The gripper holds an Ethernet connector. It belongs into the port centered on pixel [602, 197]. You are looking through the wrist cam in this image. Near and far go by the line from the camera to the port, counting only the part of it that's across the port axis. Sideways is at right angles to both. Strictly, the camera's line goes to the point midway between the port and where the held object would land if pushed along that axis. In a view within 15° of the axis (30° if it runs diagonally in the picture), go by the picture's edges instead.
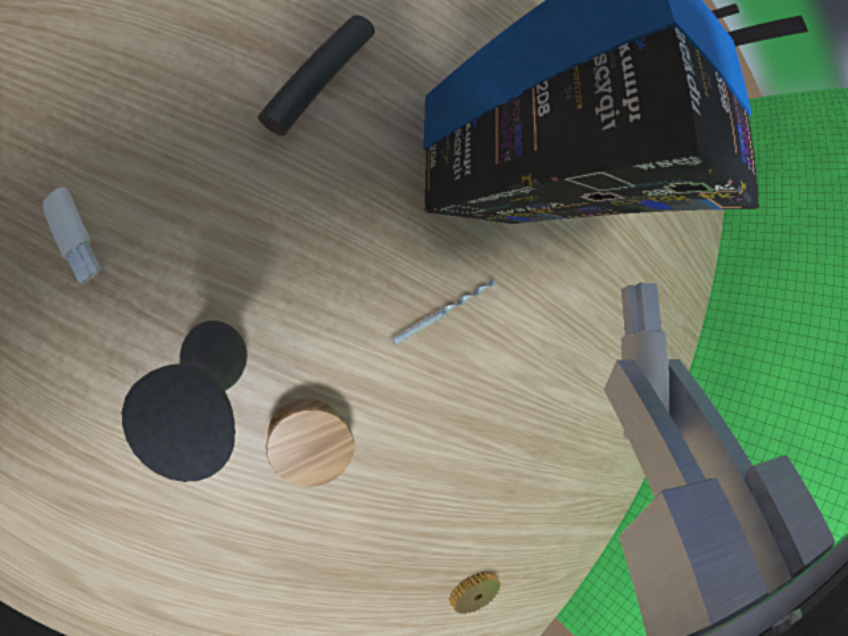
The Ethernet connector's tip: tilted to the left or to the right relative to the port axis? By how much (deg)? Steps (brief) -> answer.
Tip at x=638, y=287
20 mm back along its center line: x=643, y=350
If it were straight, that would be at x=631, y=349
The difference has a component of 10.9 px to the right
At about 2.98 px/mm, that's 10.9 / 2.98 = 3.7 mm
Its tail end leans asin(3.7 / 20) = 11° that way, so its tip points to the left
=> Left, 11 degrees
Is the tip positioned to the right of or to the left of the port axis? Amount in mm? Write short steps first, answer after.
Tip at x=638, y=287, port at x=602, y=197
Gap along the axis ≈ 30.7 mm
Pushed straight in, it lands at x=640, y=192
Its miss has a component of 38.2 px to the right
Scale that way ≈ 2.84 px/mm
Offset = 38.2 / 2.84 = 13.5 mm
=> Right, 13.5 mm
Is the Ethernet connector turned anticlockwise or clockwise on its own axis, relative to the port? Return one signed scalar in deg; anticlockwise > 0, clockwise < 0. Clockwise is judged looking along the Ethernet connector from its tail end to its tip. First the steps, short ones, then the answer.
Across its tip, its midline runs from x=627, y=286 to x=648, y=288
Matched to the port, that would run from x=631, y=285 to x=645, y=289
So it's rolled about 23° anticlockwise
=> +23
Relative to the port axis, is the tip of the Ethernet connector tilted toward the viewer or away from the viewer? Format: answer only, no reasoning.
Away
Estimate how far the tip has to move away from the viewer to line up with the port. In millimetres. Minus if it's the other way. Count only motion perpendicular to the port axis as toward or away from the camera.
+10.0
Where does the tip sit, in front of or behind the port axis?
In front
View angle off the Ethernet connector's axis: 76 degrees
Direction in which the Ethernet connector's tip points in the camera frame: [0.02, -0.98, 0.19]
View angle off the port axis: 78 degrees
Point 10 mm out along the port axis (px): x=602, y=224
